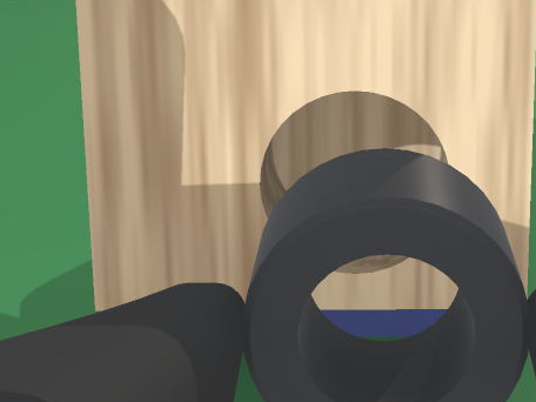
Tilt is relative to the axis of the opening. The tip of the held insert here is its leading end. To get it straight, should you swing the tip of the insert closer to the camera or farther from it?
farther
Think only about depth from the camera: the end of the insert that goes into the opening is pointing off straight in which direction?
Toward the camera
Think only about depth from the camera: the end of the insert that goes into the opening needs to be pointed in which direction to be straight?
Away from the camera
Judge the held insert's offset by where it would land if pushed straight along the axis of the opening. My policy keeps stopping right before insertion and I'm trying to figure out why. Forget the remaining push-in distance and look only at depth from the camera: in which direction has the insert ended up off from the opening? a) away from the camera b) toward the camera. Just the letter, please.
b
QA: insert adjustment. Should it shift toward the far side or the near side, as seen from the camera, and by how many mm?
Far side, 3.8 mm
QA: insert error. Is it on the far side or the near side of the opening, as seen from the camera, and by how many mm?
Near side, 3.8 mm
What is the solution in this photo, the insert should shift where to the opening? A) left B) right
A
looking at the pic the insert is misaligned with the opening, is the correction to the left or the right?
to the left
